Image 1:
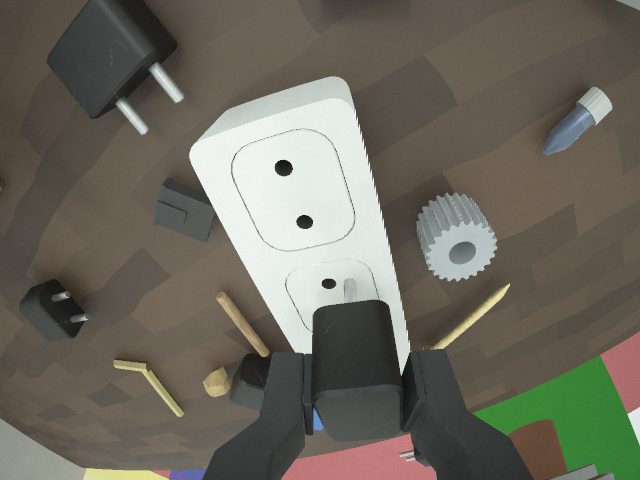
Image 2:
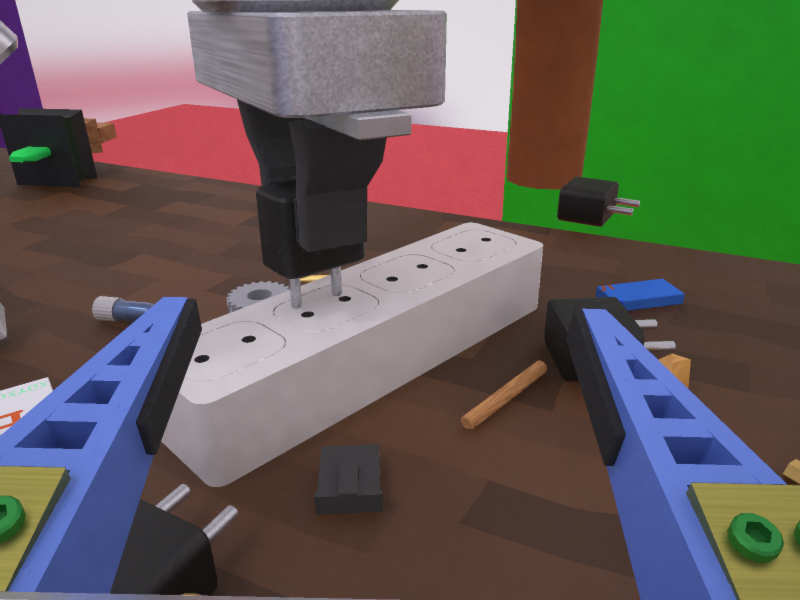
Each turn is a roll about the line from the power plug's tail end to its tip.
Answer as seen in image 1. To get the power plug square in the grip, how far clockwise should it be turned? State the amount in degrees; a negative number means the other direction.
10
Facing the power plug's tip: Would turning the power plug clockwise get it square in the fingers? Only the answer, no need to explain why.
no
